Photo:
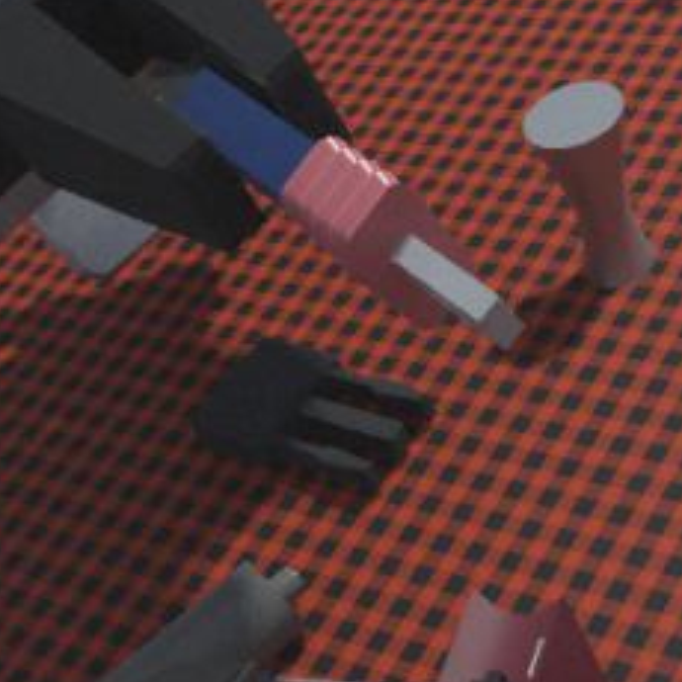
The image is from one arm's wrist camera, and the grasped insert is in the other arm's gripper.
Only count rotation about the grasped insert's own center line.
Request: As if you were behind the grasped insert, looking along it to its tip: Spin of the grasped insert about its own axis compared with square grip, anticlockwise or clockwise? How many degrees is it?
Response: clockwise, 10°

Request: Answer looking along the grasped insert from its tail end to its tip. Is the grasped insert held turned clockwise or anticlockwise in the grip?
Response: clockwise

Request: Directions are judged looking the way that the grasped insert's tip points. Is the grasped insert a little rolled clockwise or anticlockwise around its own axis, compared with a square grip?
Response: clockwise

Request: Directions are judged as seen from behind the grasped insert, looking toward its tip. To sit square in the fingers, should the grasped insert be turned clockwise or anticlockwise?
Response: anticlockwise

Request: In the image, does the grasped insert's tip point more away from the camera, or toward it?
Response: toward
